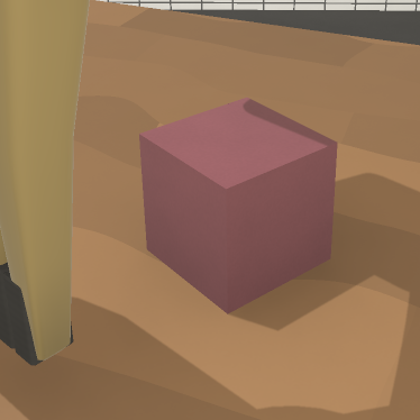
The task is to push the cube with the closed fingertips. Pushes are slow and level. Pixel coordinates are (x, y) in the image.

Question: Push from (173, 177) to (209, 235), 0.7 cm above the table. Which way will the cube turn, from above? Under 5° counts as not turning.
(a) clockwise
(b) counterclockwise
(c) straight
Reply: b
